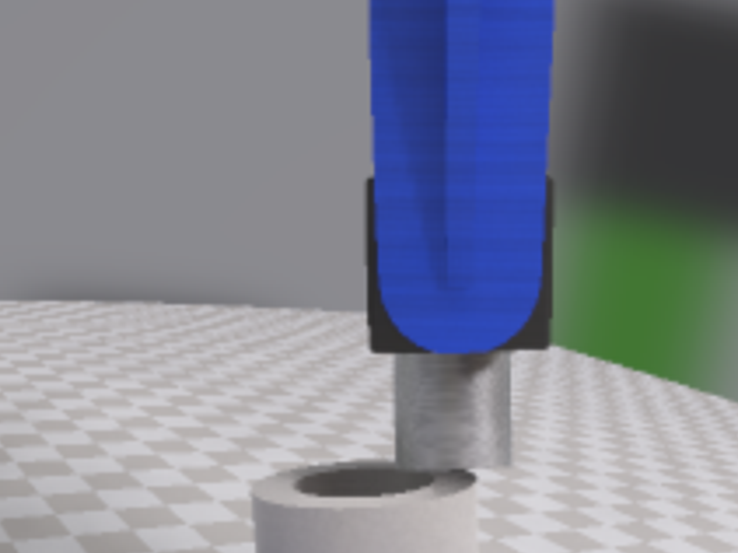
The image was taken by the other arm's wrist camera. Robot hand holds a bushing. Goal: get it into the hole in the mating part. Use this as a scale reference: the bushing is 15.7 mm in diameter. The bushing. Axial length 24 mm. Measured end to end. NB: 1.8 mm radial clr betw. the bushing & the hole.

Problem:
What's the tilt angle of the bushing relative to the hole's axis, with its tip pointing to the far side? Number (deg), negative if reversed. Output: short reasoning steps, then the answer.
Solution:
If it were straight, the bushing would be seen about 79° from end-on
It's seen about 88° from end-on
Its back end leans 88 - 79 = 9° to the far side, so its tip points to the near side
Answer: -9

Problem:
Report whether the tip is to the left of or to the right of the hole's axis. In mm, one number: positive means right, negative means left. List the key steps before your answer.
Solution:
Tip at [454, 467], hole at [363, 481]
Gap along the axis ≈ 1.4 mm
Pushed straight in, it lands at [454, 477]
Its miss has a component of 90.7 px right
Scale that way ≈ 7.45 px/mm
Offset = 90.7 / 7.45 = 12.2 mm
Answer: 12.2
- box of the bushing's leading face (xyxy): [395, 465, 512, 470]
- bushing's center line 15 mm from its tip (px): [451, 355]
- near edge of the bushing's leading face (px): [457, 469]
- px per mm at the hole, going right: 7.4
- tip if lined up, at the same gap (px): [363, 471]
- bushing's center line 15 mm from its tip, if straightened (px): [451, 355]
